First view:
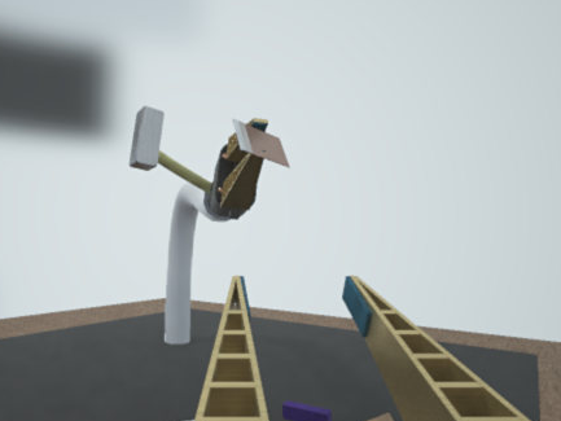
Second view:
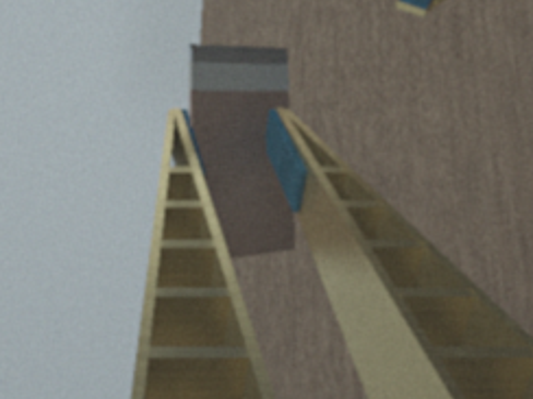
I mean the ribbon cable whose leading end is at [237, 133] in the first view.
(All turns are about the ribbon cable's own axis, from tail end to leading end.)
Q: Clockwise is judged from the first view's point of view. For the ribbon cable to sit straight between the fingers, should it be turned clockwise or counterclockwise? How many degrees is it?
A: Clockwise, 27.3 degrees
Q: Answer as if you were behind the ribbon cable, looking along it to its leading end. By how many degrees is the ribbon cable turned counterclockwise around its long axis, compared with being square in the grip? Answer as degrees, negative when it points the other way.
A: -27.3
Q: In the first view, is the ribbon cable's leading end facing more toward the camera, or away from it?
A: Toward
